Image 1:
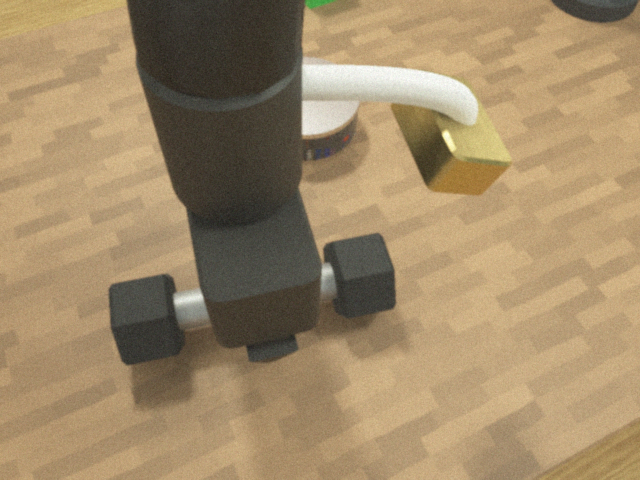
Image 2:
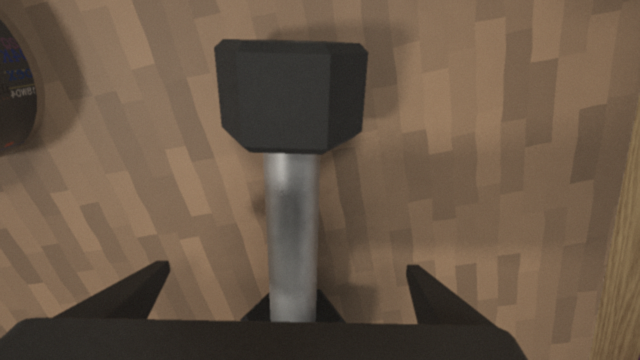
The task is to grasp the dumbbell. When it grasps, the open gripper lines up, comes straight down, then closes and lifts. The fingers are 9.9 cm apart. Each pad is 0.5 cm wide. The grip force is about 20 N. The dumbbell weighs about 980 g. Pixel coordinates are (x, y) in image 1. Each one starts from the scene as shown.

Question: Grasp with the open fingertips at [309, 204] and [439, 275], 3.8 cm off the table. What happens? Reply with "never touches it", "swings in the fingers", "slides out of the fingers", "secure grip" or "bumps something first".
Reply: slides out of the fingers

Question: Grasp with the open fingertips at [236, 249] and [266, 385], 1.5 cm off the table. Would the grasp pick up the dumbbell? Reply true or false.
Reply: true

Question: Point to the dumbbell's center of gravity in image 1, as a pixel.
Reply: [256, 295]
